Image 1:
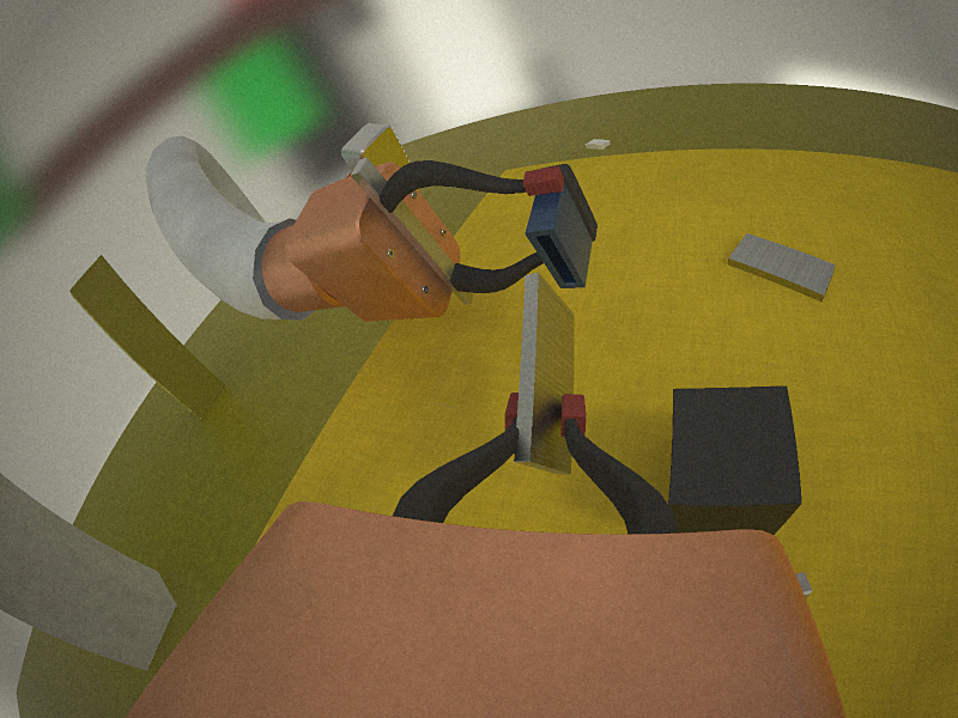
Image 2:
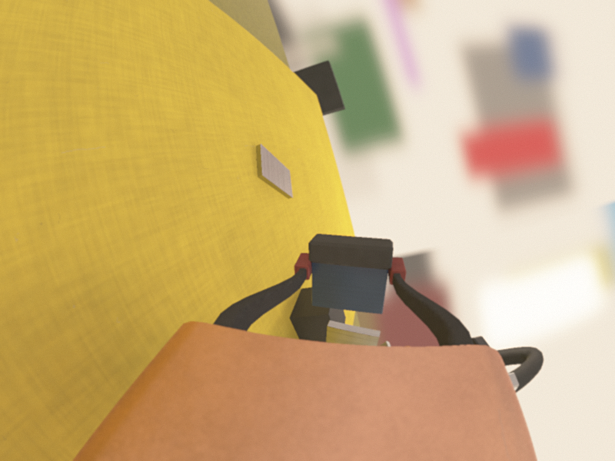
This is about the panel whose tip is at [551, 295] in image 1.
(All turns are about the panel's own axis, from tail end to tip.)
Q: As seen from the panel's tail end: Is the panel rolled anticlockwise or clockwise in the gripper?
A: Anticlockwise
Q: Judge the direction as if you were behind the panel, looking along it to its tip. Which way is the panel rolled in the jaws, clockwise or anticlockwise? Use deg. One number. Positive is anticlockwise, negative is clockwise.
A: 24
